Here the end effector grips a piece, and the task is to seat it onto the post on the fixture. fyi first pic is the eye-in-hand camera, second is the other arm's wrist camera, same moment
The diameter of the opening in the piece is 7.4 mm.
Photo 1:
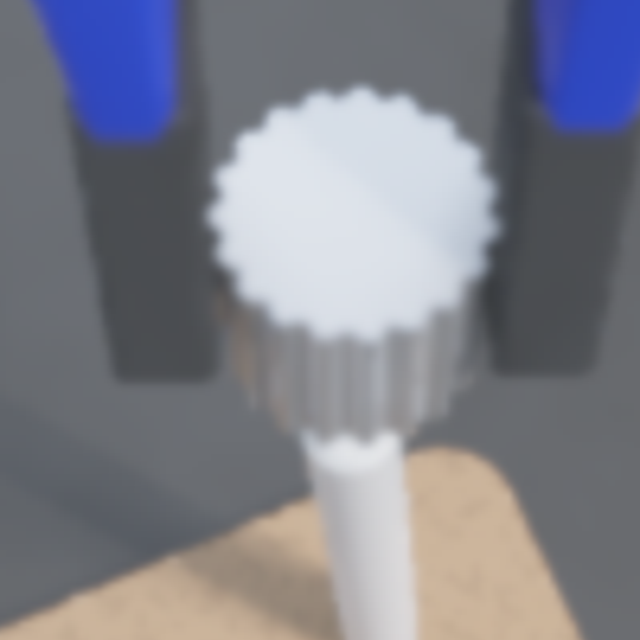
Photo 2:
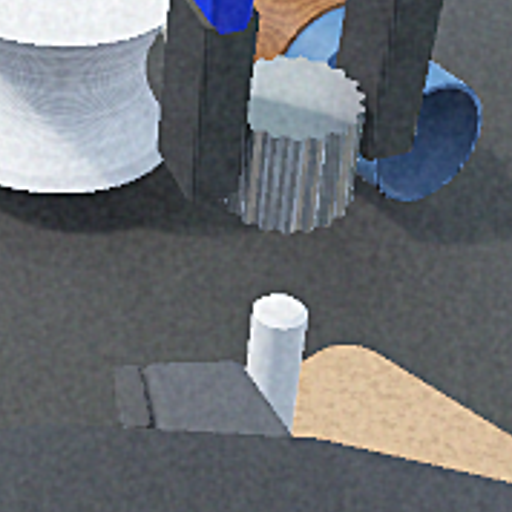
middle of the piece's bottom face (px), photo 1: (352, 332)
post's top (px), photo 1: (349, 421)
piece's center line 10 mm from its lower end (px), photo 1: (353, 251)
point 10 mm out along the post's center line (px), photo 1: (341, 369)
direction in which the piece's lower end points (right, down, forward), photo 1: [0.01, 0.31, 0.95]
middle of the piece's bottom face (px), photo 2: (283, 189)
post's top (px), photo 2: (280, 307)
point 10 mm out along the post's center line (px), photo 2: (288, 244)
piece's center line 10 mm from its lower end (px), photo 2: (291, 126)
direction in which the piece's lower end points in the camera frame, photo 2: [0.00, 0.77, 0.64]
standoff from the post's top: 18 mm
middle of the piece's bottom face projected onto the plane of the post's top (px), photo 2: (270, 305)
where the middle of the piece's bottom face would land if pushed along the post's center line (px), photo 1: (365, 430)

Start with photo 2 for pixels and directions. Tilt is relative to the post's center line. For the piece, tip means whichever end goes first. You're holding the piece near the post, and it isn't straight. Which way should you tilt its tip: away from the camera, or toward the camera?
toward

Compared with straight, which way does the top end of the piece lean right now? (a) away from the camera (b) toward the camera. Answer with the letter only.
b

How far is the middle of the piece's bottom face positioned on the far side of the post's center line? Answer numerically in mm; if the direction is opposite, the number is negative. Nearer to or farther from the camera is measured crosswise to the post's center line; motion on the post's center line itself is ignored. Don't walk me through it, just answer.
0

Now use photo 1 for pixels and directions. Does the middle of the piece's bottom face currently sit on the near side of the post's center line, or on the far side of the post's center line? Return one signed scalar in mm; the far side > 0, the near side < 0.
-1

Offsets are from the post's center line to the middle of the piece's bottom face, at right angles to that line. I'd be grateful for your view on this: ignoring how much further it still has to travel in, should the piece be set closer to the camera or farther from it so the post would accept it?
farther
